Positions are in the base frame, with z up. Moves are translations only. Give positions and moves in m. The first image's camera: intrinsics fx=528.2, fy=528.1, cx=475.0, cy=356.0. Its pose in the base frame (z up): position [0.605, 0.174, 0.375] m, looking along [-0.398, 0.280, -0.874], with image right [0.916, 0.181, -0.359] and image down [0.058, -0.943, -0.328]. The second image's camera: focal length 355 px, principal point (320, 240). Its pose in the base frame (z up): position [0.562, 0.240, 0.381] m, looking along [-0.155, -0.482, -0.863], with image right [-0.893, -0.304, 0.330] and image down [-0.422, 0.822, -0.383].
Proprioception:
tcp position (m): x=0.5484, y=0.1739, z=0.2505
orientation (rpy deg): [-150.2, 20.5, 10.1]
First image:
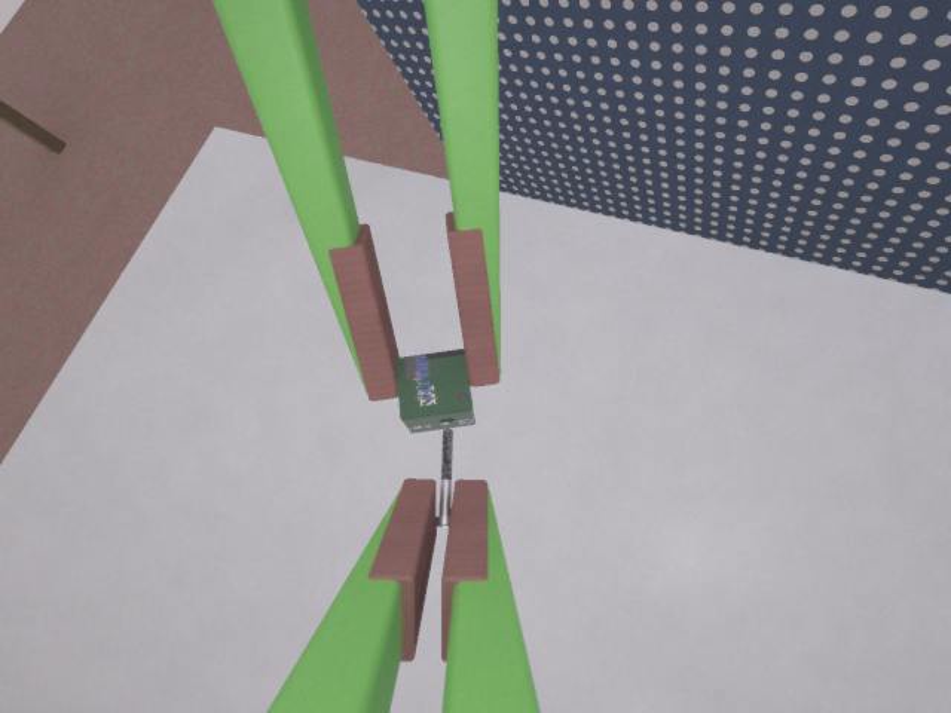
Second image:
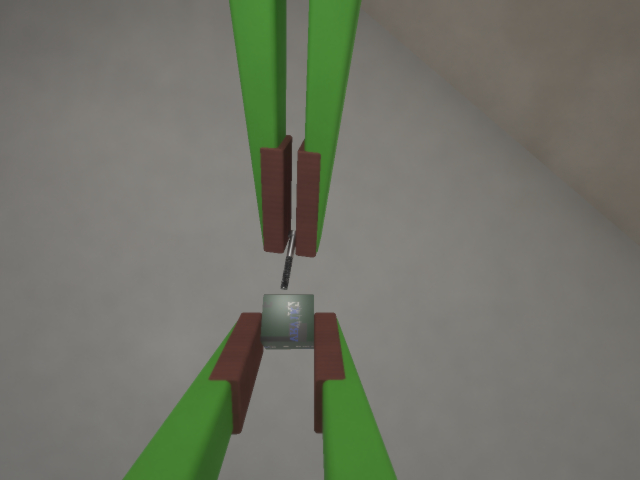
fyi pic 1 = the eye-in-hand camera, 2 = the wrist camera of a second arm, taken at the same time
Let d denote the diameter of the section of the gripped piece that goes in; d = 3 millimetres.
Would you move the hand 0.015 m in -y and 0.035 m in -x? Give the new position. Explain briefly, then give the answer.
Now at x=0.5484, y=0.1739, z=0.2505
Move by x=-0.0350, y=-0.0150, z=0.0000
x: 0.5484 - 0.0350 = 0.5134
y: 0.1739 - 0.0150 = 0.1589
z: 0.2505 + 0.0000 = 0.2505
So: x=0.5134, y=0.1589, z=0.2505

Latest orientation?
[-150.2, 20.5, 10.1]
